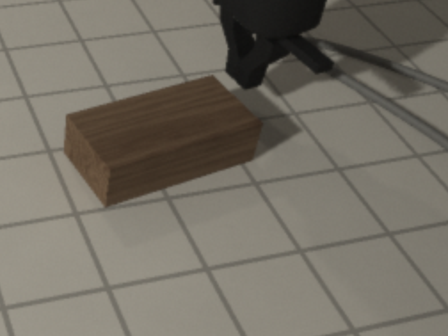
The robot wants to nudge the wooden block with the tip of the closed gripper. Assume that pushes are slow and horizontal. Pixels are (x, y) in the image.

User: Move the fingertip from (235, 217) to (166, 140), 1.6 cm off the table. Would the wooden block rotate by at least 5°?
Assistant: No.
